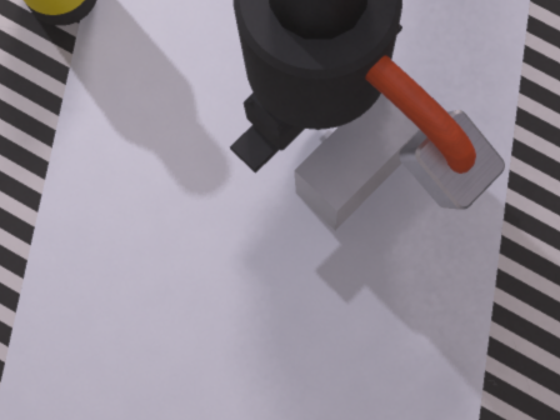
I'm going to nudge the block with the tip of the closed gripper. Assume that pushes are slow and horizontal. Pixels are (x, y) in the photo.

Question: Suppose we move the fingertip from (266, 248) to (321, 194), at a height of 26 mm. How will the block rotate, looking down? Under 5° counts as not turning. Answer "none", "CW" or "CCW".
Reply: none
